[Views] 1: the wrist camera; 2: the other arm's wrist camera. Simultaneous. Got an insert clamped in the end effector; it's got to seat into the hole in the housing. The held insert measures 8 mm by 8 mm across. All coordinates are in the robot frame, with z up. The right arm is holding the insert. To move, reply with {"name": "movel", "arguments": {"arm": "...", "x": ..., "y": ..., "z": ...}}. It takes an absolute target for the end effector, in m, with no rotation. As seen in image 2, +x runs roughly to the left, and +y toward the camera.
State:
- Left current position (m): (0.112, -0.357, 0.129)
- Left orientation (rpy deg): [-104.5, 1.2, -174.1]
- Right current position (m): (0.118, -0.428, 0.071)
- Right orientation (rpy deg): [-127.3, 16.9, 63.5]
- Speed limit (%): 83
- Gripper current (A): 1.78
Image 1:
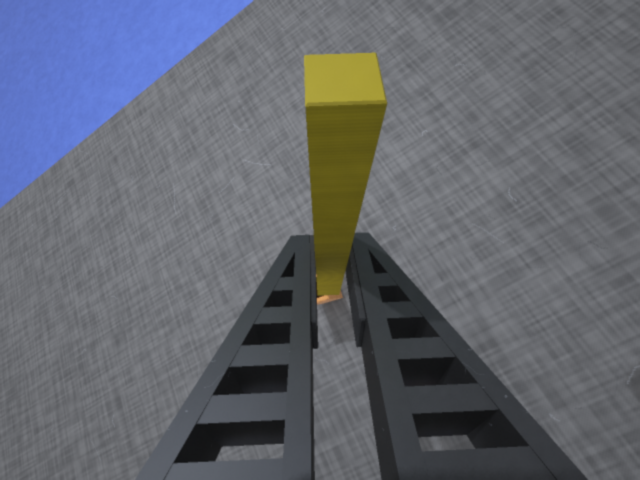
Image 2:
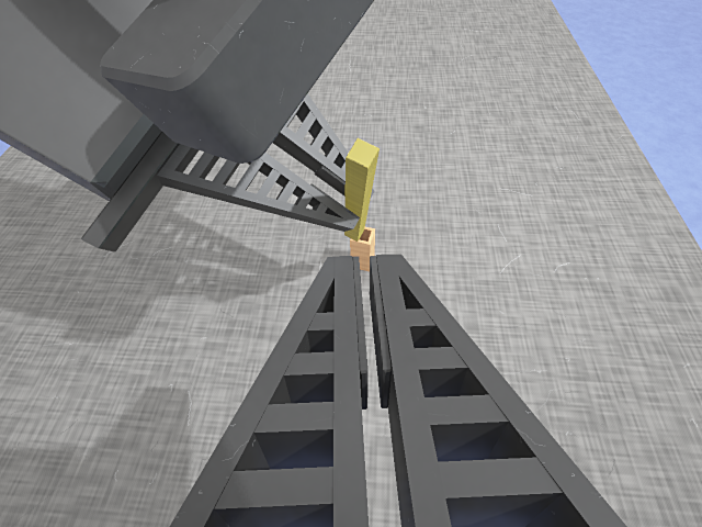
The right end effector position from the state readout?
(0.118, -0.428, 0.071)

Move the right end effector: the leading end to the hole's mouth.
{"name": "movel", "arguments": {"arm": "right", "x": 0.114, "y": -0.438, "z": 0.057}}
